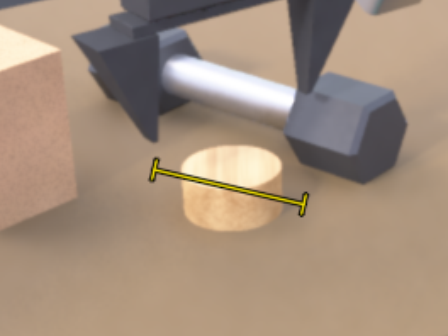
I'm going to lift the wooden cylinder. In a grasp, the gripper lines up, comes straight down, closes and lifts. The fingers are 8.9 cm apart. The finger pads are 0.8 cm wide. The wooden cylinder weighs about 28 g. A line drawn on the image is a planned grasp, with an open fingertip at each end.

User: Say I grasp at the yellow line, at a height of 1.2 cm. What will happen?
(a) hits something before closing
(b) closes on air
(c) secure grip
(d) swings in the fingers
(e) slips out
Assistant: c
